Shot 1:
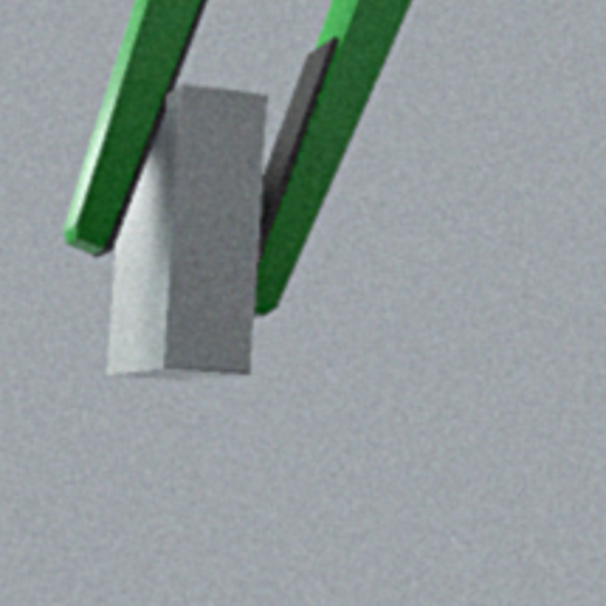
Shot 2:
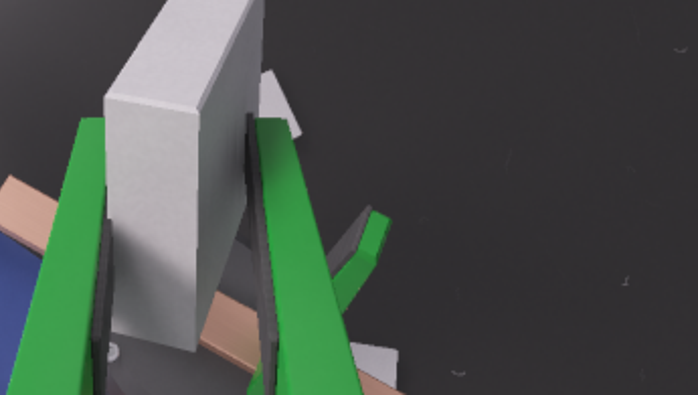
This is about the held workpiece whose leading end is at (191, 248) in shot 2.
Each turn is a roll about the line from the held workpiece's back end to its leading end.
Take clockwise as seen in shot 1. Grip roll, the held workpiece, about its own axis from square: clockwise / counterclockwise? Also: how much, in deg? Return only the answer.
17 degrees counterclockwise

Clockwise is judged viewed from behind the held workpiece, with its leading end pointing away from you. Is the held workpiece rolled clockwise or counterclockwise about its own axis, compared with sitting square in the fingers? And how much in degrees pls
17 degrees clockwise

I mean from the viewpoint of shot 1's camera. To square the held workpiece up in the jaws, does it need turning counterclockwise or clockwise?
Clockwise

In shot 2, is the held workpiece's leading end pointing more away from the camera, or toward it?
Away
